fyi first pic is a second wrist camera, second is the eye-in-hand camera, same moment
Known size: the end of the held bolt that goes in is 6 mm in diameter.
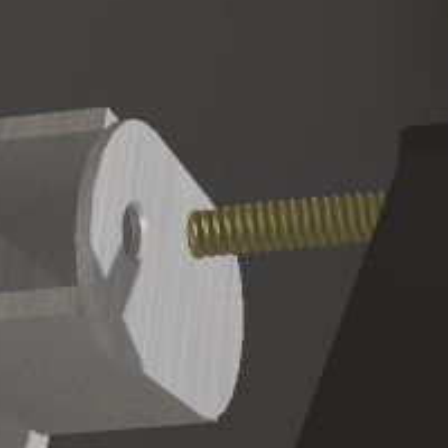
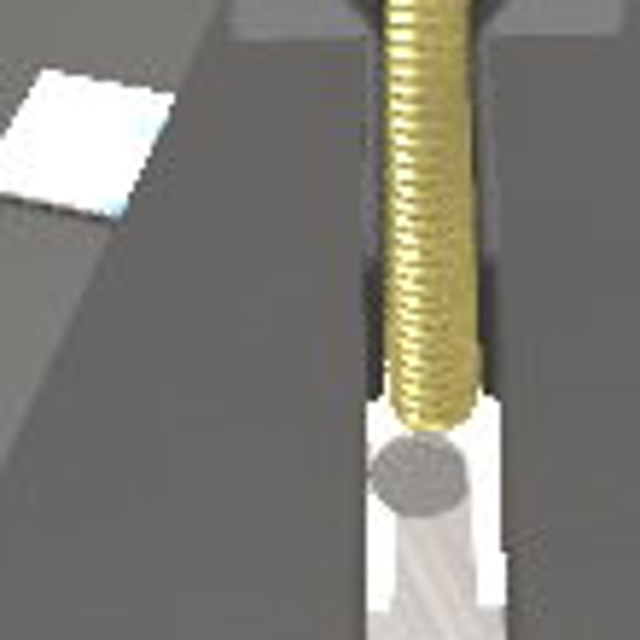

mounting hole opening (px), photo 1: (135, 231)
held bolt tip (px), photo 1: (194, 234)
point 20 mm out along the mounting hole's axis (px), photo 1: (298, 216)
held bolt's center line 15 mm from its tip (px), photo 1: (317, 222)
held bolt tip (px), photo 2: (433, 398)
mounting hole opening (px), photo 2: (419, 468)
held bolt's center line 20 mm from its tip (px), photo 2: (430, 173)
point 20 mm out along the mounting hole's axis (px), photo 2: (406, 260)
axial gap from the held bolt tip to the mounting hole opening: 7.0 mm
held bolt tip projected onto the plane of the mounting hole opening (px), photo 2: (437, 467)
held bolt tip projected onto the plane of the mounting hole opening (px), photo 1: (138, 239)
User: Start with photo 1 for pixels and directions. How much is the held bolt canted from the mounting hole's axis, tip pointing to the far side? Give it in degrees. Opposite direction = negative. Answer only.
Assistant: -2
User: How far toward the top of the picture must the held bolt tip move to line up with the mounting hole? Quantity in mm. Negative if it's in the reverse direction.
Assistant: +0.9
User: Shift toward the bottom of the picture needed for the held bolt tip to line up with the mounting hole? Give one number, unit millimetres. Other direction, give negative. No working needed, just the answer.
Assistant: -0.9
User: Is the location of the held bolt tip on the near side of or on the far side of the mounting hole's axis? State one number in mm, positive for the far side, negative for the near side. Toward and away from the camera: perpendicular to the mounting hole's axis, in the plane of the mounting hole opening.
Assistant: +0.8
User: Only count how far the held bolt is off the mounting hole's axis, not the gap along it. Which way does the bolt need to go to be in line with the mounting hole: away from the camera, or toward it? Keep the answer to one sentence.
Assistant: It needs to go toward the camera.
